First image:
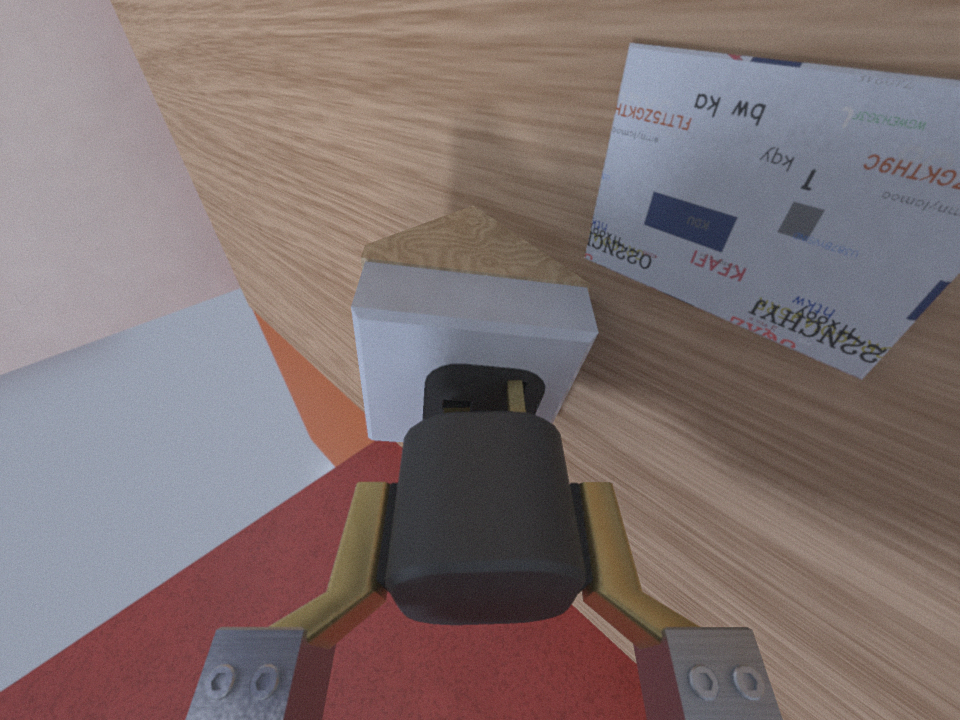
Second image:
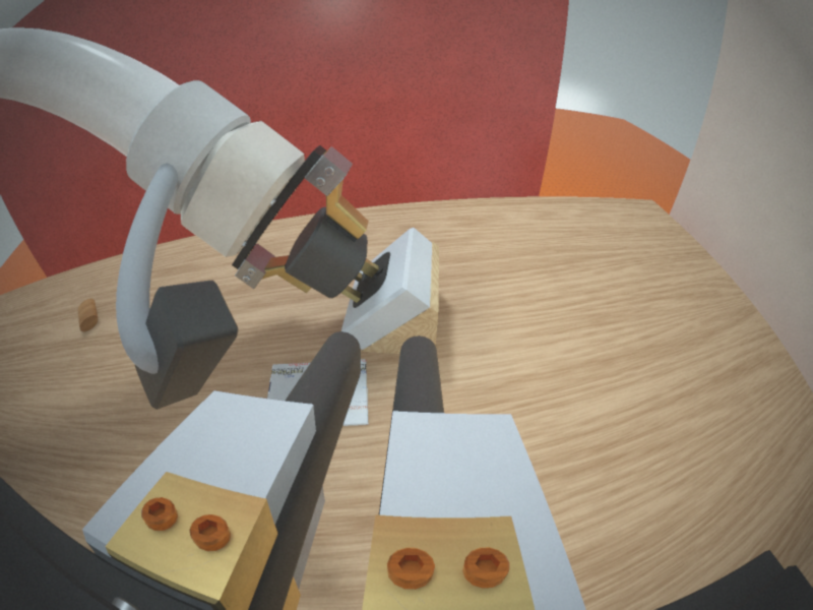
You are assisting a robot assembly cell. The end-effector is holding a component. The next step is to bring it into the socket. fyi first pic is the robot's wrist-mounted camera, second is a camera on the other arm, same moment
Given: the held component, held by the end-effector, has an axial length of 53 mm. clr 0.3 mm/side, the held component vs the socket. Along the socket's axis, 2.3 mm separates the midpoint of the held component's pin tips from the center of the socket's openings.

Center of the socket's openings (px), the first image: (480, 407)
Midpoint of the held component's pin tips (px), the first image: (481, 410)
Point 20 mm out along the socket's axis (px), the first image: (480, 466)
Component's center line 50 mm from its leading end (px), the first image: (486, 589)
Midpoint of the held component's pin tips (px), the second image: (368, 279)
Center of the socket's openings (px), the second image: (371, 279)
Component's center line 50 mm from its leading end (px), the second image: (306, 239)
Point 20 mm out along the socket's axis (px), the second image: (348, 262)
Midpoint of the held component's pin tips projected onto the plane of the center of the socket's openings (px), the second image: (370, 281)
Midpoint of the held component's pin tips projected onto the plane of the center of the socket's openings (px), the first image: (481, 403)

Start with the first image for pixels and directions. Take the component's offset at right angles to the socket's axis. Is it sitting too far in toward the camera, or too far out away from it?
Too far in toward the camera

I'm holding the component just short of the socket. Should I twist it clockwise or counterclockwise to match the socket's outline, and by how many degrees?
Clockwise, 8 degrees.

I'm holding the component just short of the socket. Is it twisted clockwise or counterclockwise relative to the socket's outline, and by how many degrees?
Counterclockwise, 8 degrees.

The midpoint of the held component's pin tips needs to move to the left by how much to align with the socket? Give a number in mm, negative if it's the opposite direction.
+0.2

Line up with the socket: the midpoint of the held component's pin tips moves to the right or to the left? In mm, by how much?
Left, 0.2 mm

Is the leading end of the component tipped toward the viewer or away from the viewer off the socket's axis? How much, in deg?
Away, 3°

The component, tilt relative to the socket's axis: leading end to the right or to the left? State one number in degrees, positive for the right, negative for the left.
-1

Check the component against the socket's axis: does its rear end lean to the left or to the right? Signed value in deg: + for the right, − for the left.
+1

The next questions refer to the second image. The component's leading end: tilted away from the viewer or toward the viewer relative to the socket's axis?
Away

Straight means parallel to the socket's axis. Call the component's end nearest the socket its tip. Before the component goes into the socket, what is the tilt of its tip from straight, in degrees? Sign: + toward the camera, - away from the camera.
-2°
